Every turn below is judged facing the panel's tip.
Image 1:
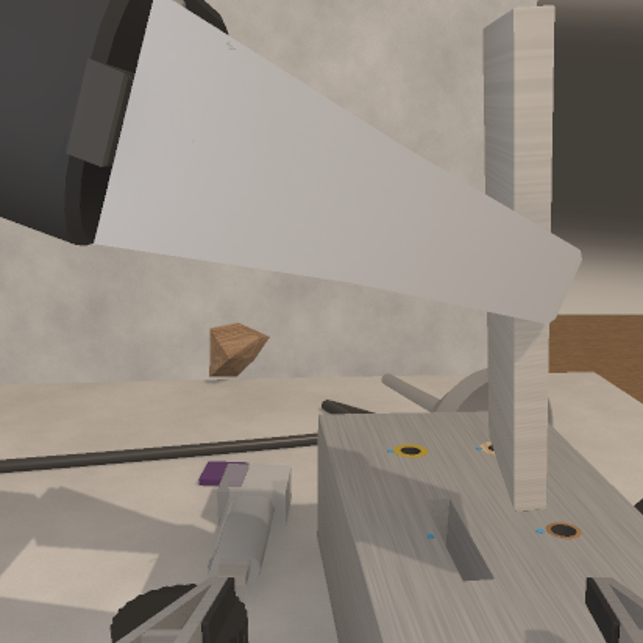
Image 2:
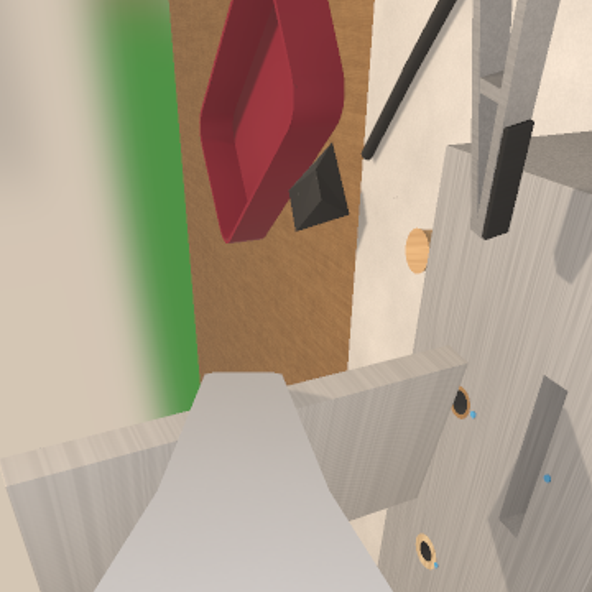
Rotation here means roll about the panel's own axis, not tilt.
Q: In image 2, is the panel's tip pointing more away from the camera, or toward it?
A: Away

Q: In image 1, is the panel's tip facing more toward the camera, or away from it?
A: Away
